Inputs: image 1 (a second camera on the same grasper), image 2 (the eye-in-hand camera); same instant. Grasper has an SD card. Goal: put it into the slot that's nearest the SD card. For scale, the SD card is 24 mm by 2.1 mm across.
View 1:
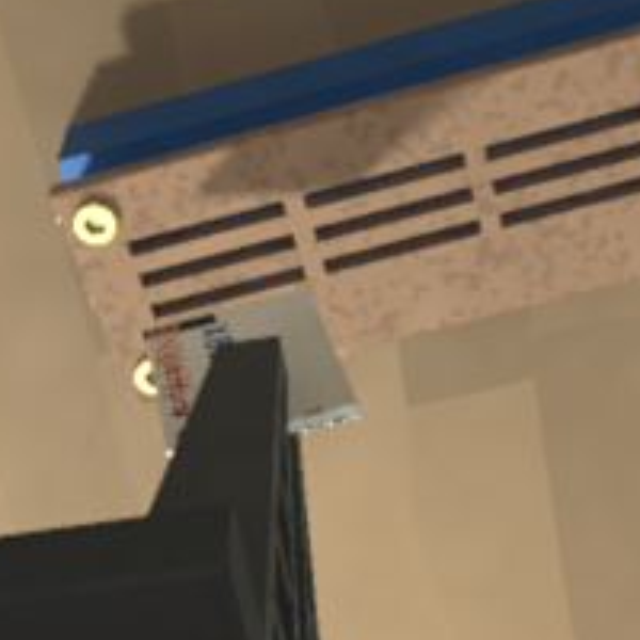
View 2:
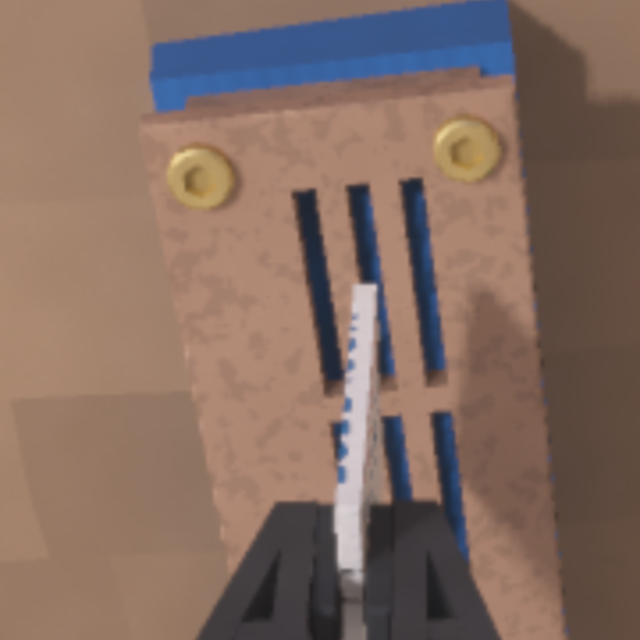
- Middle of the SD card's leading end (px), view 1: (226, 312)
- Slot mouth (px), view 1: (217, 261)
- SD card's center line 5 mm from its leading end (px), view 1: (231, 329)
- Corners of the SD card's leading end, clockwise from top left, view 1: (141, 326), (307, 286), (309, 299), (144, 339)
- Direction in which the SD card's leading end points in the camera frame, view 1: [-0.21, -0.52, 0.83]
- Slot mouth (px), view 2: (372, 291)
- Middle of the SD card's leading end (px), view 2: (369, 383)
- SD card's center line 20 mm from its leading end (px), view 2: (359, 518)
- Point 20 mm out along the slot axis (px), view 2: (368, 383)
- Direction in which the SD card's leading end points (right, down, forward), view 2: [0.01, -0.69, 0.73]
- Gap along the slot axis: 17 mm
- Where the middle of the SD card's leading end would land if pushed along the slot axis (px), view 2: (372, 305)
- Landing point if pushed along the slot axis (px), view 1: (228, 259)
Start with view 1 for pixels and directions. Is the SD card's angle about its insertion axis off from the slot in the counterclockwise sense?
No.
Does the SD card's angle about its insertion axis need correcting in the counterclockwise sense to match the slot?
Yes.
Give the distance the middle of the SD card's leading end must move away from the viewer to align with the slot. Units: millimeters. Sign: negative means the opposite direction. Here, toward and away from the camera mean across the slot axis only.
0
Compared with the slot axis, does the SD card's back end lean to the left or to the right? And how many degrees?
9 deg right
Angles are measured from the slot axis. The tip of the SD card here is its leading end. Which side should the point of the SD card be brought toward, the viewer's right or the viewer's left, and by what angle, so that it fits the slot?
The viewer's right, 9°
